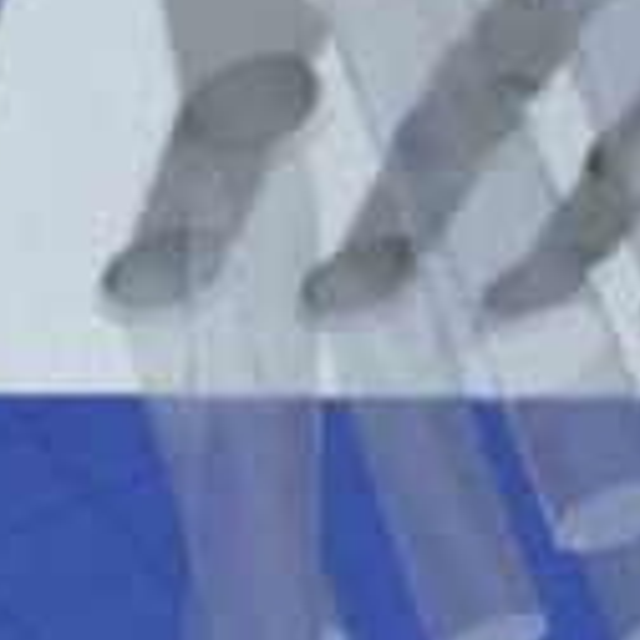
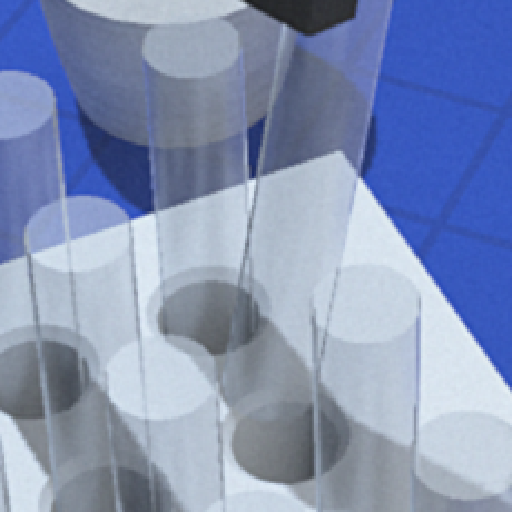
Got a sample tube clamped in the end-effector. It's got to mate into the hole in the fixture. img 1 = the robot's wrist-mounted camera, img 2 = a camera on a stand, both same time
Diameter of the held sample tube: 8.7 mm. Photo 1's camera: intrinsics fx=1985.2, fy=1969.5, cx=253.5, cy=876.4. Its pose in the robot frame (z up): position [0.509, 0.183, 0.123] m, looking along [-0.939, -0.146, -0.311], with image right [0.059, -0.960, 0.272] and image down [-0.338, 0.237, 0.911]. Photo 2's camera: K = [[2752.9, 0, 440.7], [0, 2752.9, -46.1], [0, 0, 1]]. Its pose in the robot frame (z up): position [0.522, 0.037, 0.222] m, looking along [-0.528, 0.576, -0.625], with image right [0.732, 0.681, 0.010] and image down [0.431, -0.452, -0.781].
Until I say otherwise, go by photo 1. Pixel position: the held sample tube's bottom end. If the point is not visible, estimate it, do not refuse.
[253, 174]

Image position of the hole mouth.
[256, 116]

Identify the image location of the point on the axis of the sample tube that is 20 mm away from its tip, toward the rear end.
[253, 424]

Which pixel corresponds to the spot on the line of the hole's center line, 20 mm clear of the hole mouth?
[339, 356]

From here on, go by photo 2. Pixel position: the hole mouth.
[284, 434]

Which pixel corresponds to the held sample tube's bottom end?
[267, 396]

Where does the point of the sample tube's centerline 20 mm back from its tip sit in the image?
[301, 209]

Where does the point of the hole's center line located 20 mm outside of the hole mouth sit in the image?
[278, 277]

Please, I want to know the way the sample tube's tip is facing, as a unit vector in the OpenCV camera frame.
[-0.18, 0.88, 0.43]

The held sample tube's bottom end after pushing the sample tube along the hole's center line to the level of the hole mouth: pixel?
[268, 414]

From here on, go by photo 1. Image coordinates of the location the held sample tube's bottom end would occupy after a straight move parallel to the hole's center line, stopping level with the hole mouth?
[244, 146]

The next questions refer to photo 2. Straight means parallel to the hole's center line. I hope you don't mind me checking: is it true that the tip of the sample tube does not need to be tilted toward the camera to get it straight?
Yes

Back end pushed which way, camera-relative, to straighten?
Toward the camera.

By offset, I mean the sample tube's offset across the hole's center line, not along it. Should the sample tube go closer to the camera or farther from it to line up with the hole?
Closer

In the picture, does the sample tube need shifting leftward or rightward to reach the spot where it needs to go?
It needs shifting rightward.

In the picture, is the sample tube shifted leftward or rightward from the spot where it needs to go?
It's shifted leftward.

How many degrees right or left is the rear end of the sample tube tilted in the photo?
11° right.

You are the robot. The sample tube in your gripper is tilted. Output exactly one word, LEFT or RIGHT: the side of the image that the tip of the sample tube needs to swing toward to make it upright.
RIGHT
